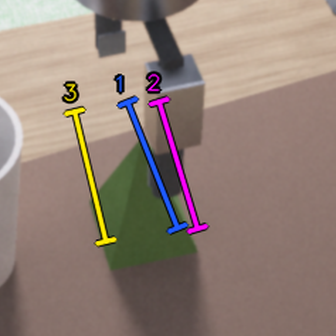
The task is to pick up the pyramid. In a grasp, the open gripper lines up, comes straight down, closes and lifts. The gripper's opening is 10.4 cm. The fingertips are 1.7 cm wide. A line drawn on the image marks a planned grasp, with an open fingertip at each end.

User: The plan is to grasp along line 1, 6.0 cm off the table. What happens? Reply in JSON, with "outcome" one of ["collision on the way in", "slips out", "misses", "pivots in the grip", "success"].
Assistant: {"outcome": "success"}
